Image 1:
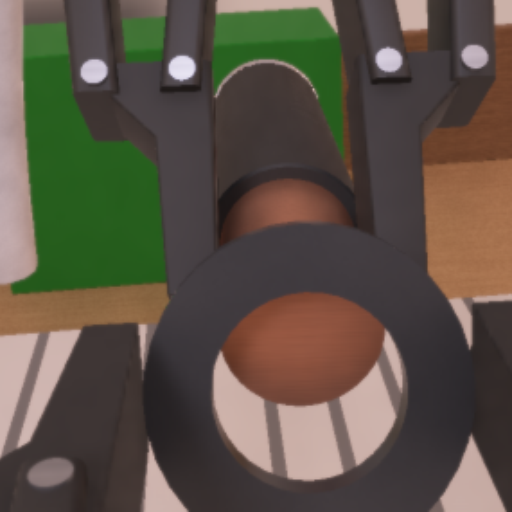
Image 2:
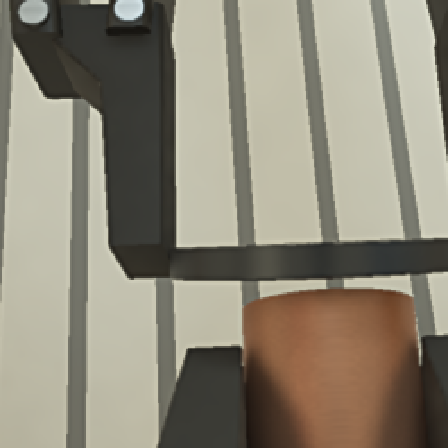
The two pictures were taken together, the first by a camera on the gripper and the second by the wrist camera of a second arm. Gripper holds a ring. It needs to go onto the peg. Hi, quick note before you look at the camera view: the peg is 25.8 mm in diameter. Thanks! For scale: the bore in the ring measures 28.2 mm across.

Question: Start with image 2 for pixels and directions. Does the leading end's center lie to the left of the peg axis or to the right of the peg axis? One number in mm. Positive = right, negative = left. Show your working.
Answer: Leading end at (322, 272), peg at (327, 306)
Gap along the axis ≈ 6.4 mm
Pushed straight on, it lands at (325, 313)
Its miss has a component of 3.0 px left
Scale that way ≈ 6.54 px/mm
Offset = 3.0 / 6.54 = 0.5 mm
Answer: -0.5

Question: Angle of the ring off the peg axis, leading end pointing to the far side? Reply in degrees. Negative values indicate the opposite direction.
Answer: 15

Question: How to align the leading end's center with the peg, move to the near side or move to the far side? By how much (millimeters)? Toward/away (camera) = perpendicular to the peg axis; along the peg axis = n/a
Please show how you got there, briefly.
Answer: Image 2: leading end at (322, 272), peg at (327, 306)
Image 1: leading end at (307, 382), peg at (302, 330)
Let g be the gap along the axis, d the offset away from image 2's camera, and s the offset to the right in image 2
s ≈ -0.5 mm
In image 2 it looks 5.3 mm out along the axis: 0.98 g - 0.19 d = 5.3
In image 1 it looks 7.5 mm out along the axis: 0.47 g + 0.87 d - 0.16 s = 7.5
Solving: g = 6.4 mm, d = 5.1 mm
Answer: Near side, 5.1 mm

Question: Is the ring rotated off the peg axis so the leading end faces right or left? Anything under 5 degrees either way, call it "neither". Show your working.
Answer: Leading end at (322, 272)
10 mm back along its center line: (319, 209)
If it were straight, that would be at (318, 212)
The difference has a component of 1.6 px right
At about 6.22 px/mm, that's 1.6 / 6.22 = 0.3 mm
Its rear end leans asin(0.3 / 10) = 2° that way, so its leading end points left
Answer: neither
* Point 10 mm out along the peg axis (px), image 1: (307, 364)
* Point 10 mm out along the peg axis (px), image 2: (323, 241)
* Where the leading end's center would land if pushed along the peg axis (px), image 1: (304, 360)
